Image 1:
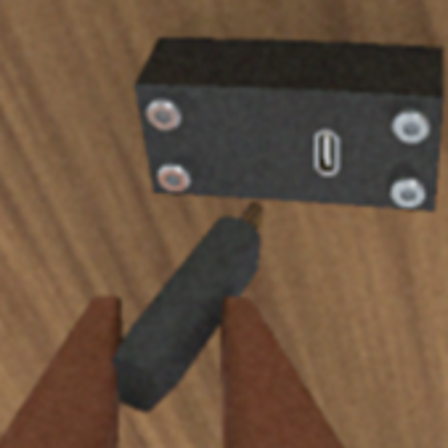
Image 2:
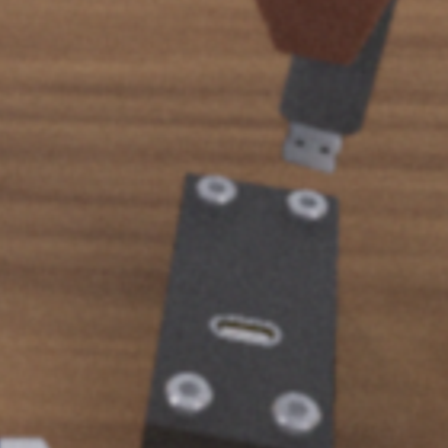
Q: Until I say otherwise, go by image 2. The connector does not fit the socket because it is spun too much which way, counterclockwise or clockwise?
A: clockwise
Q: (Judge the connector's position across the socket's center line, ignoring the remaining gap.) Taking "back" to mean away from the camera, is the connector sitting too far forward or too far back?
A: too far back
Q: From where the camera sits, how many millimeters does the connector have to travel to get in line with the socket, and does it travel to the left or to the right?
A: 4.1 mm, to the left
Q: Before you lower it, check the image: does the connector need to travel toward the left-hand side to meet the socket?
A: Yes
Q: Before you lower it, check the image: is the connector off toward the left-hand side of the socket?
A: No
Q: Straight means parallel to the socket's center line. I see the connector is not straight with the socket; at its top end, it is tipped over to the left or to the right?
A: It is tipped to the right.
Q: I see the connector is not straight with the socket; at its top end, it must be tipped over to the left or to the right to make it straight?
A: It must be tipped to the left.
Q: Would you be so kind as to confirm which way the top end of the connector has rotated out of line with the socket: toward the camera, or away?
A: Away
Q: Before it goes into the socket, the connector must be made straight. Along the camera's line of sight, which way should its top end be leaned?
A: Toward the camera
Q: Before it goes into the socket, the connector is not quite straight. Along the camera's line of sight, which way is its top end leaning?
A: Away from the camera
